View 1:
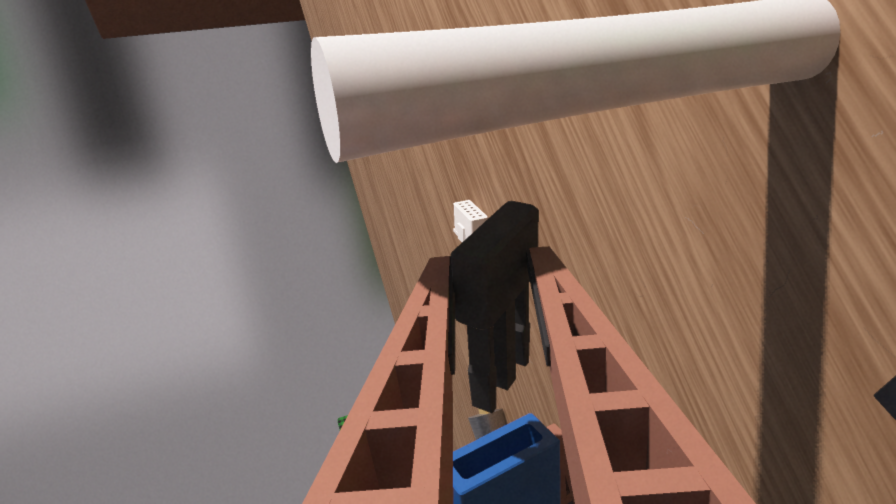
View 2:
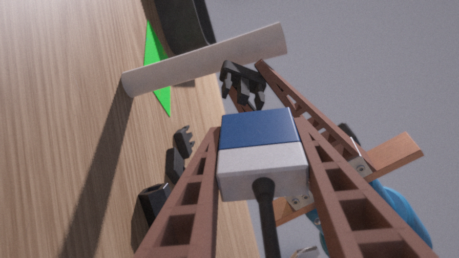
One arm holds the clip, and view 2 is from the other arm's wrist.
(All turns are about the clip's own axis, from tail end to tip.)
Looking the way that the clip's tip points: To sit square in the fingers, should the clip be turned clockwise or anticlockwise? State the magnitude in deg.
31° anticlockwise
